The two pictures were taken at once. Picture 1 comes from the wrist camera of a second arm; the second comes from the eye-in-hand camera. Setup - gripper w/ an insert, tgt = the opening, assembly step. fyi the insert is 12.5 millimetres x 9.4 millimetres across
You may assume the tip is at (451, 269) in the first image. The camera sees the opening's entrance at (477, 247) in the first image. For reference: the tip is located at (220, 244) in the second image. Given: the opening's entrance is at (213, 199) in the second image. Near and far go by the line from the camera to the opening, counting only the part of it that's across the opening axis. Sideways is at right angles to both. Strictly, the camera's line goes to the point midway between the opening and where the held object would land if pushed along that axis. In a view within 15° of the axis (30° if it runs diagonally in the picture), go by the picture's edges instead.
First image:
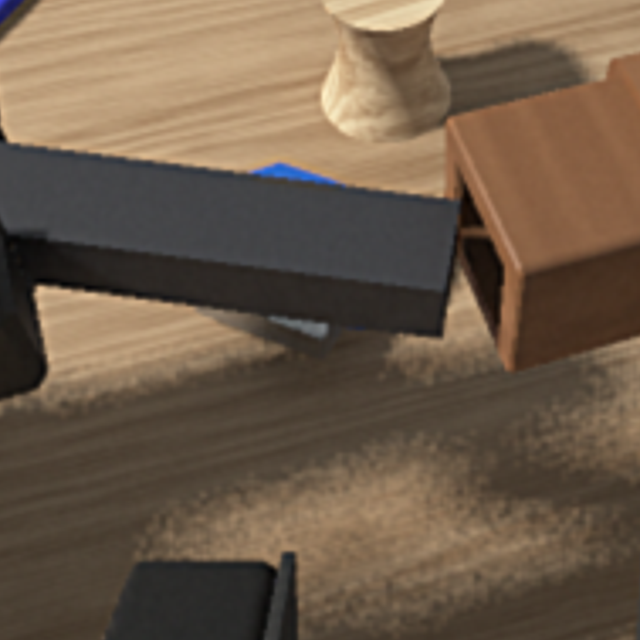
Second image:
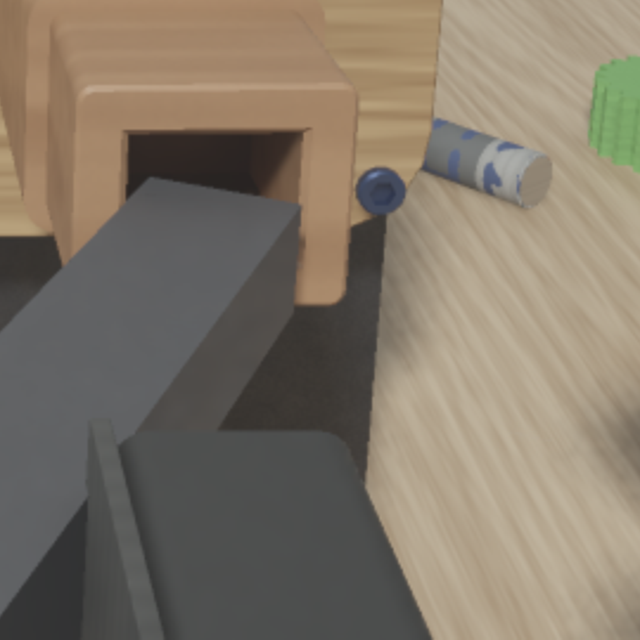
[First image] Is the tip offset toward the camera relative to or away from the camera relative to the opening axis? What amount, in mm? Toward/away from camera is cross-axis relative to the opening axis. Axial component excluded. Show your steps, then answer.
The first image: tip at (451, 269), opening at (477, 247)
The second image: tip at (220, 244), opening at (213, 199)
Let g be the gap along the axis, d the offset away from the first image's camera, and s the offset downward in the first image
s ≈ 1.6 mm
In the first image it looks 3.4 mm out along the axis: 0.97 g + 0.23 d = 3.4
In the second image it looks -1.0 mm across the axis (right is positive): -0.87 d + 0.49 s = -1.0
Solving: g = 3.0 mm, d = 2.1 mm
Answer: 2.1 mm away

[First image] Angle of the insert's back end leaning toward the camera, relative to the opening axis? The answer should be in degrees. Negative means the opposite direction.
-16

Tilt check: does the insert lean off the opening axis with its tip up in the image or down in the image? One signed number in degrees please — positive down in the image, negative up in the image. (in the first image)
22

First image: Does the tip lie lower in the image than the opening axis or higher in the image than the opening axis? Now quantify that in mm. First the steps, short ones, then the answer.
Tip at (451, 269), opening at (477, 247)
Gap along the axis ≈ 3.0 mm
Pushed straight in, it lands at (477, 263)
Its miss has a component of 14.7 px down in the image
Scale that way ≈ 9.05 px/mm
Offset = 14.7 / 9.05 = 1.6 mm
Answer: 1.6 mm lower
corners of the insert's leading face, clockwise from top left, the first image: (460, 199), (457, 250), (442, 339), (444, 291)
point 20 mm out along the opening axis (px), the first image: (301, 294)
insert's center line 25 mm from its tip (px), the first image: (231, 241)
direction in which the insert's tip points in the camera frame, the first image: [0.99, 0.13, -0.06]
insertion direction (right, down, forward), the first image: [0.95, -0.26, 0.20]
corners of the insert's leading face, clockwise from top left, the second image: (149, 176), (302, 204), (293, 312), (143, 282)
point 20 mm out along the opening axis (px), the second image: (265, 307)
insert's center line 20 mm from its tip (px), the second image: (142, 343)
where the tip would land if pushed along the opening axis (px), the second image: (214, 229)

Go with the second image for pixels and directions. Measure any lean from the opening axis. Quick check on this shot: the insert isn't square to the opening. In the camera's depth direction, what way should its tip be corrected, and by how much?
Toward the camera, 13°

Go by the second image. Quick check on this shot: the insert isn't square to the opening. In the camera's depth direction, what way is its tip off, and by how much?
Away from the camera, 13°
